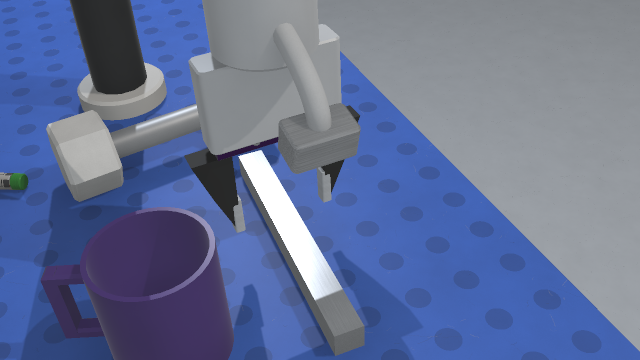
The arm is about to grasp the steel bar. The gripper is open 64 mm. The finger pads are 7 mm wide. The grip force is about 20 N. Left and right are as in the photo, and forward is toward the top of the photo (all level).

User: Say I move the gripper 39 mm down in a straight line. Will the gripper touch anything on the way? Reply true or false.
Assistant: true
